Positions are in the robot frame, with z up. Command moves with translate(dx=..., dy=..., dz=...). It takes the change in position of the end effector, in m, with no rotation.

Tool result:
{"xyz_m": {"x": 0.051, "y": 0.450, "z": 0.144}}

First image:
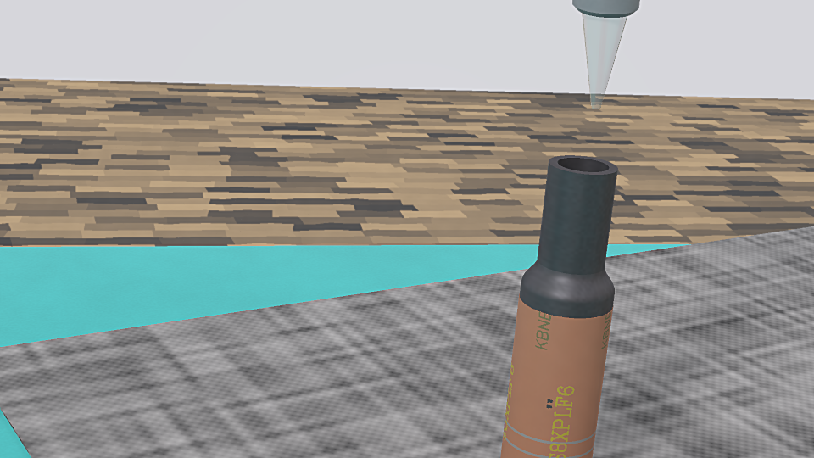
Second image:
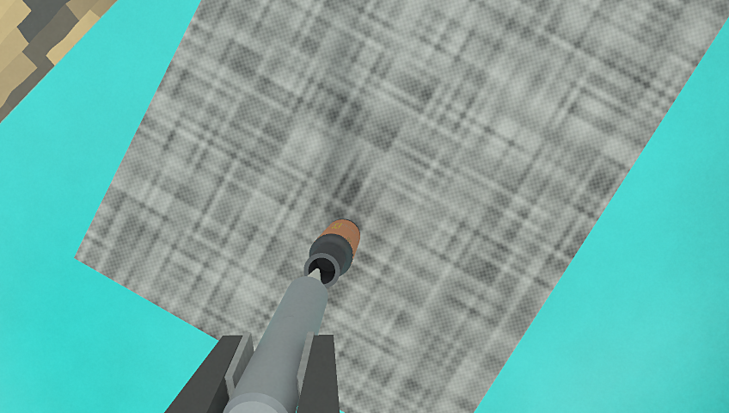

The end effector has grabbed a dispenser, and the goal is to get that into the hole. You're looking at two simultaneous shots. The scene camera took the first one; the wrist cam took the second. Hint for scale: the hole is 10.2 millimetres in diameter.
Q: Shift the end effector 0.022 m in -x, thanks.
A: translate(dx=-0.022, dy=0.000, dz=0.000)
